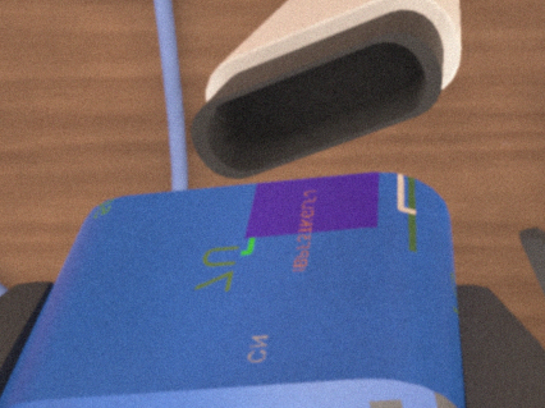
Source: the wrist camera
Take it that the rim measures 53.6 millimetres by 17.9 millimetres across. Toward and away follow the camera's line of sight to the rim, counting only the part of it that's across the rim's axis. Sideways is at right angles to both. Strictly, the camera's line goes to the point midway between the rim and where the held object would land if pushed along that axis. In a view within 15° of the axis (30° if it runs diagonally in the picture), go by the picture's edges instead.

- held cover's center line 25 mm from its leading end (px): (237, 378)
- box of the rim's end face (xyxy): [192, 33, 441, 178]
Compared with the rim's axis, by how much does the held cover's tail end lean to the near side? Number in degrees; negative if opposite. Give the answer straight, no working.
-14.2
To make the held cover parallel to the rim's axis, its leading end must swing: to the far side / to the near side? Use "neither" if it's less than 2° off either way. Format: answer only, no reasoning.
far side
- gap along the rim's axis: 33 mm
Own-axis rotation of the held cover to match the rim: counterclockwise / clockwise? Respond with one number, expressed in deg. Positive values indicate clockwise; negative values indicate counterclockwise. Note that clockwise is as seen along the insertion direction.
-15.7
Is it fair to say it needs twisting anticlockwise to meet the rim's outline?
Yes
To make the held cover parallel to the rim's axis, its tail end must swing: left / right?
left
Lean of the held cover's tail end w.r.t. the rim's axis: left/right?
right
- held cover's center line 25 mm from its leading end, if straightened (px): (217, 335)
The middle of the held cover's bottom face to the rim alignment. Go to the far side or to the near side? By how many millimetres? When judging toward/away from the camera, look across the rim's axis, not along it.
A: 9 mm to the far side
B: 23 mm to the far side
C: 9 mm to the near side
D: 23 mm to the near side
C
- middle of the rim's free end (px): (312, 109)
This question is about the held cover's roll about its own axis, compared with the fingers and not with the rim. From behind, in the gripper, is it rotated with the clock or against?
against
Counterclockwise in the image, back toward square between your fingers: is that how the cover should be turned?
No
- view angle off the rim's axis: 23.1°
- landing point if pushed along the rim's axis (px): (306, 151)
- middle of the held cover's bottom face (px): (265, 235)
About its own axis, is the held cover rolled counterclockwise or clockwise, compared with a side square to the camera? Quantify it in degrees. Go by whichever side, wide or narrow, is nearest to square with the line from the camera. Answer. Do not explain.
counterclockwise, 21.5°
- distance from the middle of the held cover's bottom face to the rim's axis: 9 mm
